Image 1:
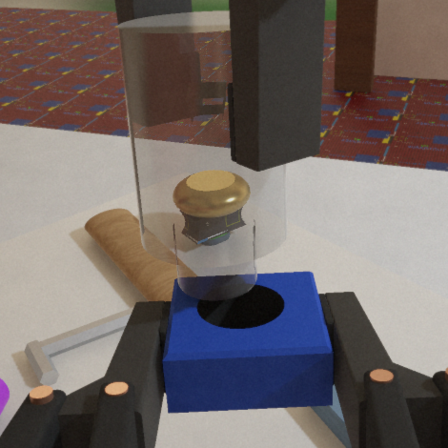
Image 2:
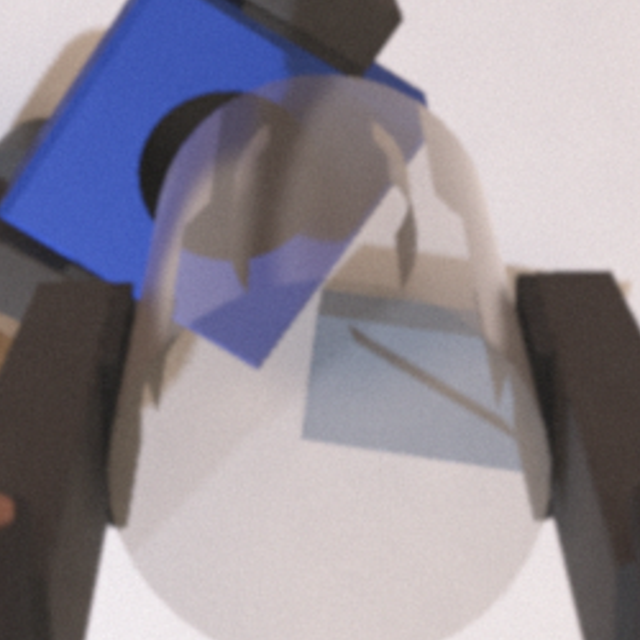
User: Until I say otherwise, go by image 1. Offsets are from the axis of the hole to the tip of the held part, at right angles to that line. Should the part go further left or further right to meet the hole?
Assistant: right
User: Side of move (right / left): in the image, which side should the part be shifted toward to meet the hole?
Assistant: Right
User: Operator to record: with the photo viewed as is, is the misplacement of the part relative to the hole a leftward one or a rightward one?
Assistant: Leftward
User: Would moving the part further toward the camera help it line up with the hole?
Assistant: Yes
